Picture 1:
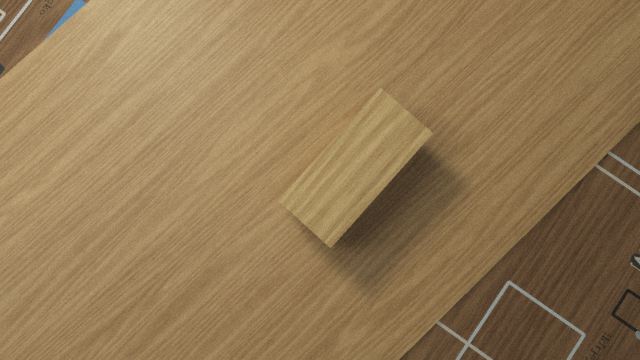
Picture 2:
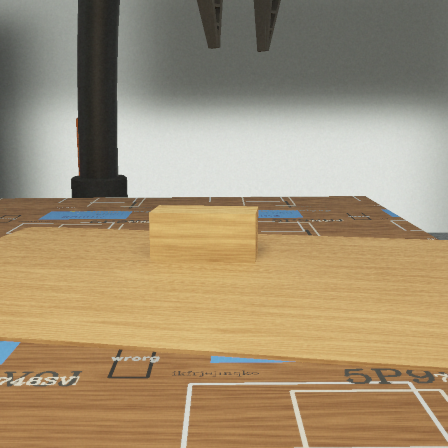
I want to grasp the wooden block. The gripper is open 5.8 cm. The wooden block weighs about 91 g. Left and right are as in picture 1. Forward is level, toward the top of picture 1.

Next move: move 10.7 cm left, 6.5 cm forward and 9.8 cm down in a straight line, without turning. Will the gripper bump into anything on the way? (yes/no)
no
